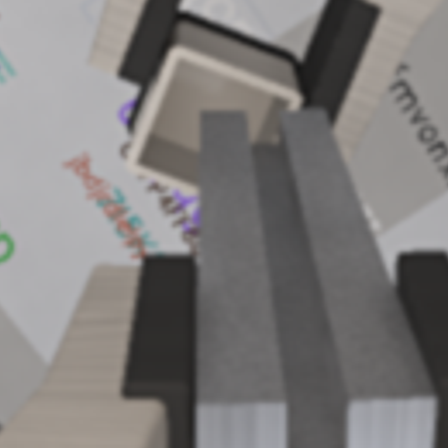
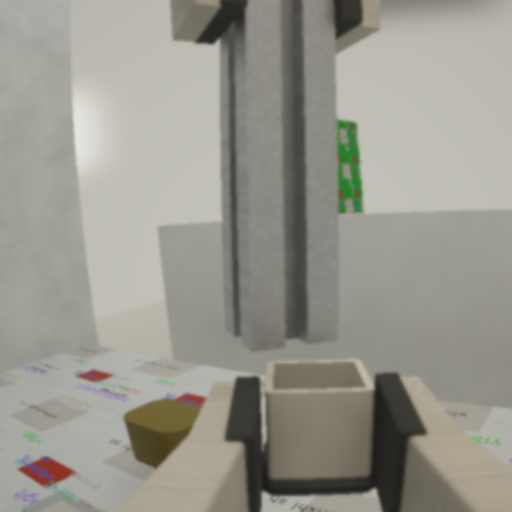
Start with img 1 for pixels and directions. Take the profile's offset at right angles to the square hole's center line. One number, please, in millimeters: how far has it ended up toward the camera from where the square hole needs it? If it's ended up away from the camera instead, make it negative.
-3.7 mm

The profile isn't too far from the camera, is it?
Yes, it is.

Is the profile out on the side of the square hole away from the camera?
Yes

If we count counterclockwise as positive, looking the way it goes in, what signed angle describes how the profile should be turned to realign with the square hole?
-22°

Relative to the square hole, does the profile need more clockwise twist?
Yes.

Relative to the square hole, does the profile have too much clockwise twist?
No.

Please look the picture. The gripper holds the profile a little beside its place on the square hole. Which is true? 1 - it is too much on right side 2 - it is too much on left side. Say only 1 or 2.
1
